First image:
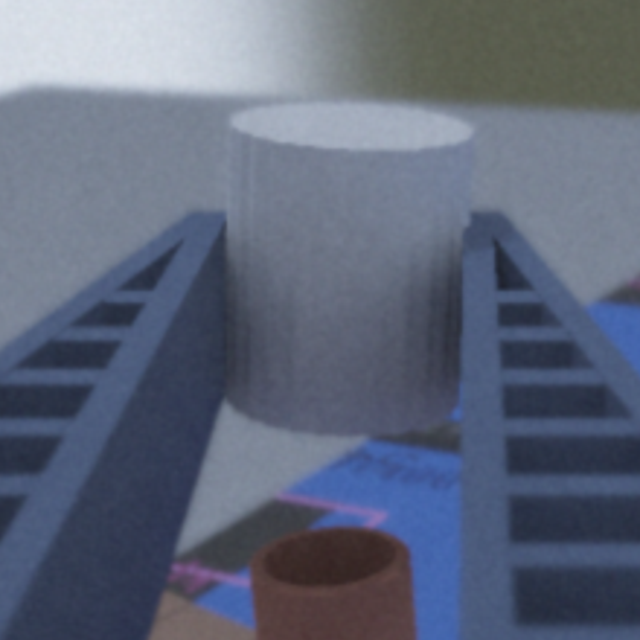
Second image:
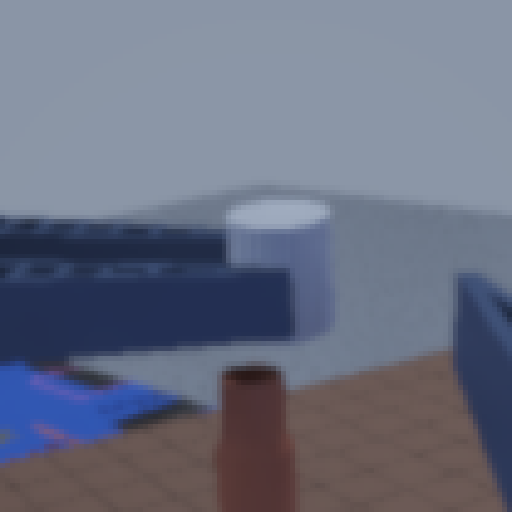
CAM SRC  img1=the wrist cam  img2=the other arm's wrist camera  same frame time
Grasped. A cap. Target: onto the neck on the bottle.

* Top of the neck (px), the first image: x=329, y=557
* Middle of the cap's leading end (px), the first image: x=341, y=396
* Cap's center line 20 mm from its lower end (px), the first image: x=350, y=180
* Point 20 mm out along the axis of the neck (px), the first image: x=310, y=342
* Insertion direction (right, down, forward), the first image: [0.06, 0.95, 0.30]
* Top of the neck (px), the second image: x=251, y=373
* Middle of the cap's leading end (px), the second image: x=285, y=324
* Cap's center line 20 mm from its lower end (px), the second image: x=279, y=236
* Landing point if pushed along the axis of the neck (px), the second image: x=287, y=377
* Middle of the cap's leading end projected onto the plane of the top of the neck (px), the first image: x=352, y=517
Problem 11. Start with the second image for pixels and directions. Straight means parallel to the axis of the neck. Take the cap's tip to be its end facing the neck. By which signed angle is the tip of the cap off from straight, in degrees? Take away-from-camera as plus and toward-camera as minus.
+7°
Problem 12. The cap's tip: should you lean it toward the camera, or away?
toward
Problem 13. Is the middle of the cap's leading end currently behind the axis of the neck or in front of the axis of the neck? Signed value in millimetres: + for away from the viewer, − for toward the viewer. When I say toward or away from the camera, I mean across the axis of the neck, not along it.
-3.5
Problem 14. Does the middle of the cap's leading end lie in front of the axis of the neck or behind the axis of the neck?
In front
